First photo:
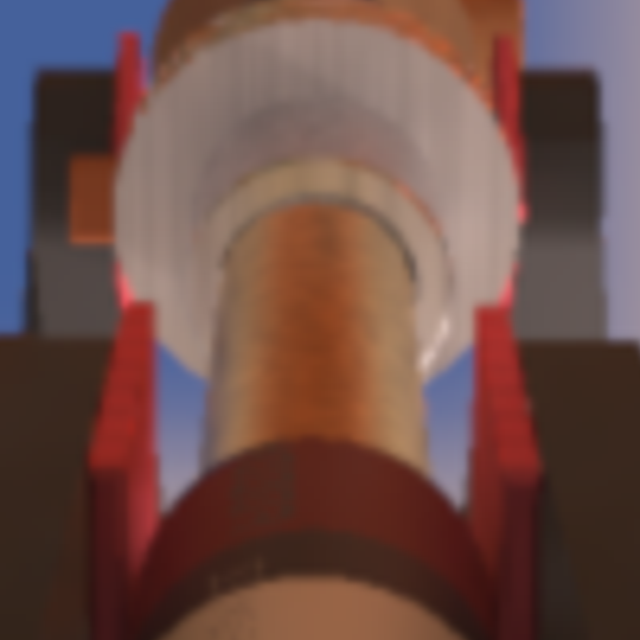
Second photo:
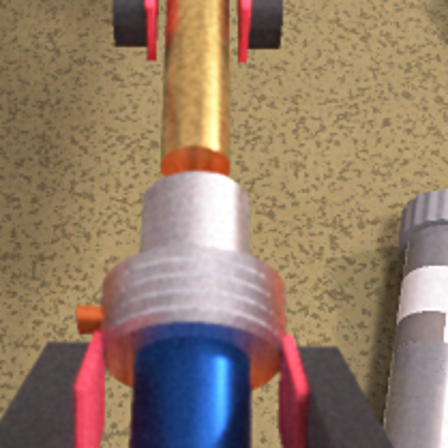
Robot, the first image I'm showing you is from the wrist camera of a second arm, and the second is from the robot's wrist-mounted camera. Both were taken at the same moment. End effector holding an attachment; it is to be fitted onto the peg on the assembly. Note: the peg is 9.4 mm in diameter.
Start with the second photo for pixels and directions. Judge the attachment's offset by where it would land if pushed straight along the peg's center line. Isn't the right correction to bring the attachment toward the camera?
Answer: No
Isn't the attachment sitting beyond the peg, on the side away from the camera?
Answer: No
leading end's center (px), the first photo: [318, 288]
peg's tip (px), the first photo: [315, 297]
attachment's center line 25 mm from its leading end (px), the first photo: [315, 169]
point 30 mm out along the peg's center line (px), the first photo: [316, 151]
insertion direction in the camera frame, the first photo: [-0.02, 0.21, -0.98]
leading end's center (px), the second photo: [196, 202]
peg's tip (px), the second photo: [195, 167]
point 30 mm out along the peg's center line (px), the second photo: [192, 371]
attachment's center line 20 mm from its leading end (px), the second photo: [192, 340]
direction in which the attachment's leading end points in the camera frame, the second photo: [0.02, -0.85, 0.53]
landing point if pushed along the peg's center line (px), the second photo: [196, 160]
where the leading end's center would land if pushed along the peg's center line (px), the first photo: [318, 327]
